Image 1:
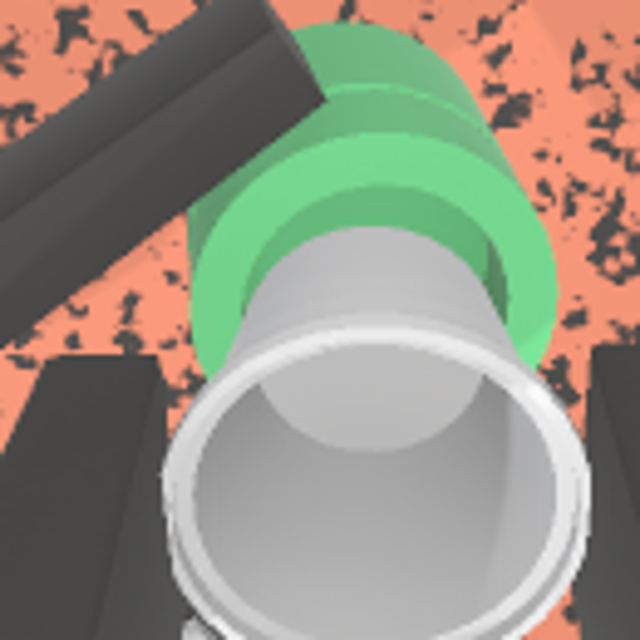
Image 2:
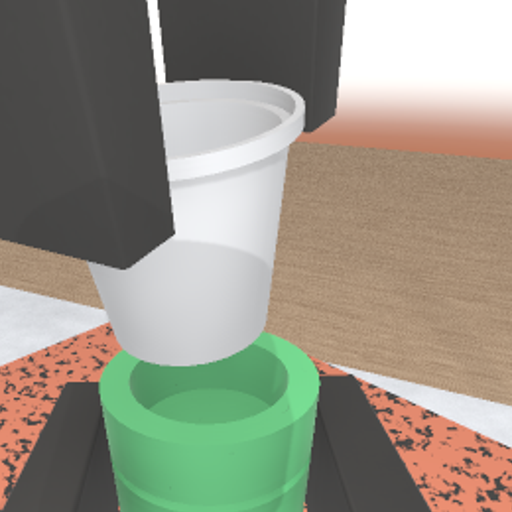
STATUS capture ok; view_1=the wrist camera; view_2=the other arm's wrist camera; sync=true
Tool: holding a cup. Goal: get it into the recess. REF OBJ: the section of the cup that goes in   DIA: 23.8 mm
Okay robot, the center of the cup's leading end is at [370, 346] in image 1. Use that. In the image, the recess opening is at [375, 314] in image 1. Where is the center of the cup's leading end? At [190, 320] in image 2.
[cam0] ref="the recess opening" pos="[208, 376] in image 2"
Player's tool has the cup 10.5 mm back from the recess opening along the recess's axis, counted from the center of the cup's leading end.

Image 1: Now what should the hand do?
Swing the cup's rear end 6° right, pivoting on its leading end. Move the cup 1.3 mm right and 2.4 mm farther from the camera. Then slide it straight in.
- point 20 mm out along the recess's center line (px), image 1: [403, 416]
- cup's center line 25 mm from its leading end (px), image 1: [374, 496]
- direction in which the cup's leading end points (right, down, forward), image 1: [0.00, -0.58, 0.81]
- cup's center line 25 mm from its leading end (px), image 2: [169, 146]
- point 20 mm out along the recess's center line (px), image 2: [205, 259]
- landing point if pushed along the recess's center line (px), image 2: [192, 377]
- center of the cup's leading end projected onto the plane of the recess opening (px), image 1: [357, 296]
